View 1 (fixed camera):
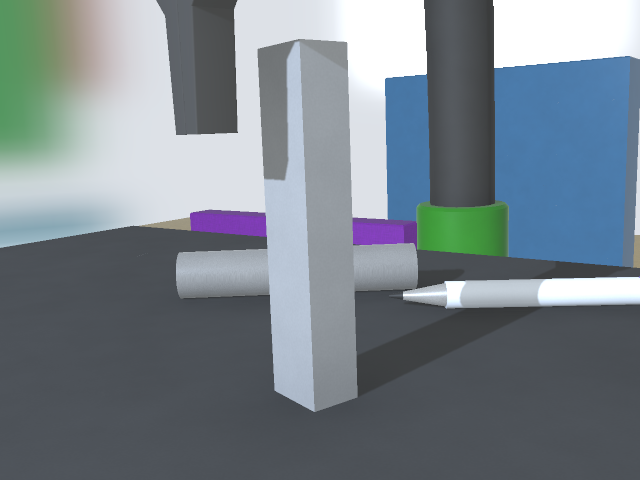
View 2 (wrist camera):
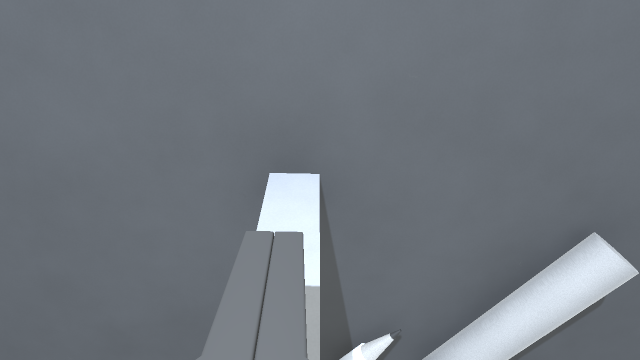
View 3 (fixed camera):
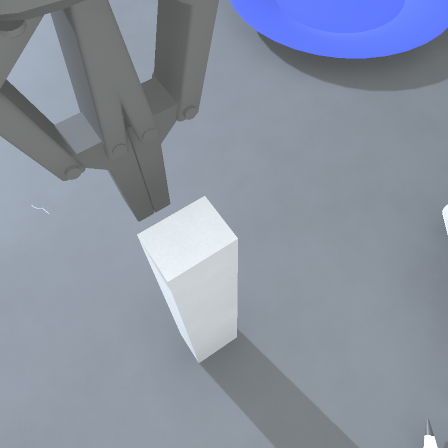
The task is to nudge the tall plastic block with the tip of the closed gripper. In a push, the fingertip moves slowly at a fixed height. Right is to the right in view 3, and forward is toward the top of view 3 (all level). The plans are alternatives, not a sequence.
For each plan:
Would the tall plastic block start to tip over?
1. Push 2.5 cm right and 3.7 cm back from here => Yes
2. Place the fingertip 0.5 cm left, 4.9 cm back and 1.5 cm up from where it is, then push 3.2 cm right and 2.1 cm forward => Yes
